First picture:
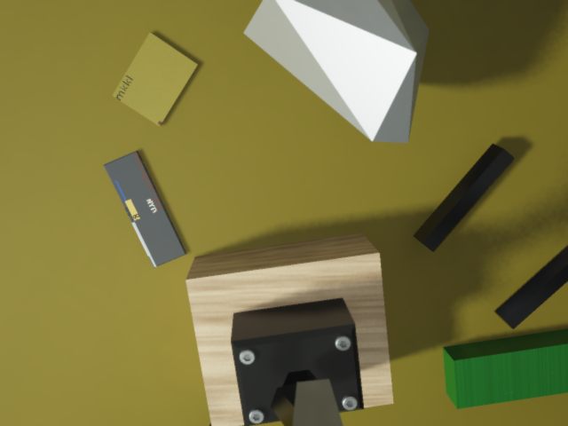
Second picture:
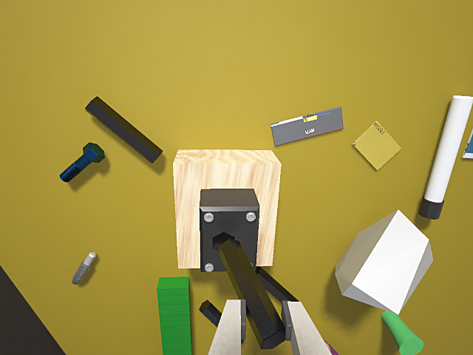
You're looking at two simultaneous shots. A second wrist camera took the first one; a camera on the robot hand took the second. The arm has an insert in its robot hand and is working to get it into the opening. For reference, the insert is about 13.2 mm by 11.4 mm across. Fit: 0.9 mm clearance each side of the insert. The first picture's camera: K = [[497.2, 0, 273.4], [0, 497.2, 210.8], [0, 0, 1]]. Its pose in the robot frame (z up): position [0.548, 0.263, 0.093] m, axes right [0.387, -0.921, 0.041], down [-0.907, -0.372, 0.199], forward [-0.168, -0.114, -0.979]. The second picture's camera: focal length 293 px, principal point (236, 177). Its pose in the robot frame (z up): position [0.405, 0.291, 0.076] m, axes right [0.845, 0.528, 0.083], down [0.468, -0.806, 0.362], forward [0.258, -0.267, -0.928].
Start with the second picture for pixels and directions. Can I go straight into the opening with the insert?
No. Tilt the insert's rear end 16° left and 13° to the near side, pivoting on its tip. Move the insert 2.8 mm left and 4.9 mm to the far side. Then guide it straight in.
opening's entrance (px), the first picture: (301, 387)
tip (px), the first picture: (288, 402)
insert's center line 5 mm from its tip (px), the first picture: (291, 405)
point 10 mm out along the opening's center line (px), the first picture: (303, 402)
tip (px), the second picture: (228, 247)
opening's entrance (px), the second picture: (223, 242)
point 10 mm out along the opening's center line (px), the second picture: (224, 252)
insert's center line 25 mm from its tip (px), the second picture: (246, 283)
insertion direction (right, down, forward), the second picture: [-0.08, -0.36, 0.93]
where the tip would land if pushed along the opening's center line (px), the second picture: (227, 235)
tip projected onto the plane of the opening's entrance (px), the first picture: (286, 383)

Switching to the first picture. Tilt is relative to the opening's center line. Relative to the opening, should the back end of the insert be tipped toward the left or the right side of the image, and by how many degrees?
Toward the left side, 12 degrees

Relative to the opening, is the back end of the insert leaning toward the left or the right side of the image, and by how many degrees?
Toward the right side, 12 degrees
